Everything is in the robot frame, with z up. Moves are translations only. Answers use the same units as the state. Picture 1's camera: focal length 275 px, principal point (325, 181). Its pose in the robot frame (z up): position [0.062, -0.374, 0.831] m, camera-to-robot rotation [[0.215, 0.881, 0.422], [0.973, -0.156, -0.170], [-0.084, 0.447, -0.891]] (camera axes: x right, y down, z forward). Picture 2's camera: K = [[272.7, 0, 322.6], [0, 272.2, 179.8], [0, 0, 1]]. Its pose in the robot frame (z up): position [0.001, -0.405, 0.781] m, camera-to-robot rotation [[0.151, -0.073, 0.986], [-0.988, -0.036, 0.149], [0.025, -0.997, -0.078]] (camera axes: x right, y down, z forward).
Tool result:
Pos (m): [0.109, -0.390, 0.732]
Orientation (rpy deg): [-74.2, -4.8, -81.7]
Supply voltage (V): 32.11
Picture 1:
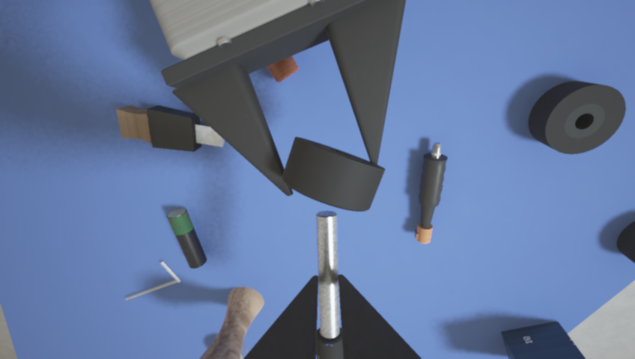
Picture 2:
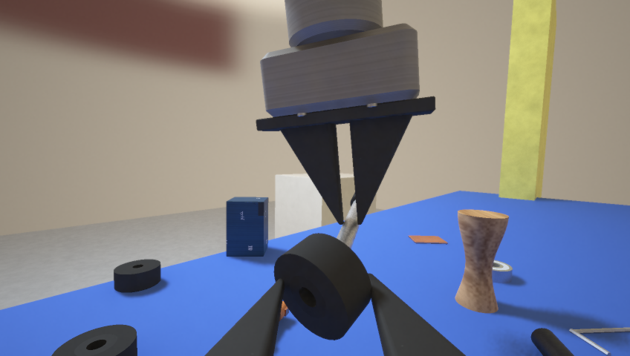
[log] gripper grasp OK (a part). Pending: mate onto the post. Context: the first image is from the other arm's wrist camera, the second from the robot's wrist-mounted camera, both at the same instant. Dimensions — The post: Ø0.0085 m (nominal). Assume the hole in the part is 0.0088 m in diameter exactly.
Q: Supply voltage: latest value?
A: 32.11 V
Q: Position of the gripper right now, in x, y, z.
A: [0.109, -0.390, 0.732]
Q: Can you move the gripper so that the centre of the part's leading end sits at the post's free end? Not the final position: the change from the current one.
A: [0.007, -0.001, 0.004]
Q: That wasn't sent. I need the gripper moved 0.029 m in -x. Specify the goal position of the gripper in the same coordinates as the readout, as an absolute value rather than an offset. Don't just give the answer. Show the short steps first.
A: Now at [0.109, -0.390, 0.732]
Move by [-0.029, 0.000, 0.000]
x: 0.109 - 0.029 = 0.080
y: -0.390 + 0.000 = -0.390
z: 0.732 + 0.000 = 0.732
Answer: [0.080, -0.390, 0.732]
